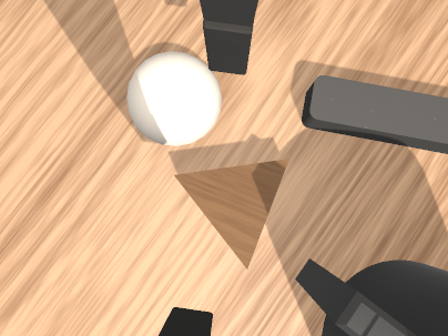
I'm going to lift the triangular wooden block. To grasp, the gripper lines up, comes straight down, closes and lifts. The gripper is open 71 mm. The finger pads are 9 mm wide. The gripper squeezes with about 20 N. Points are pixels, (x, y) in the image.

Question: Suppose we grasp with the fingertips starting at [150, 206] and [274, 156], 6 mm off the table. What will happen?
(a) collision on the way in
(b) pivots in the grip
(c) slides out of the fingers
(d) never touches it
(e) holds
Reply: a
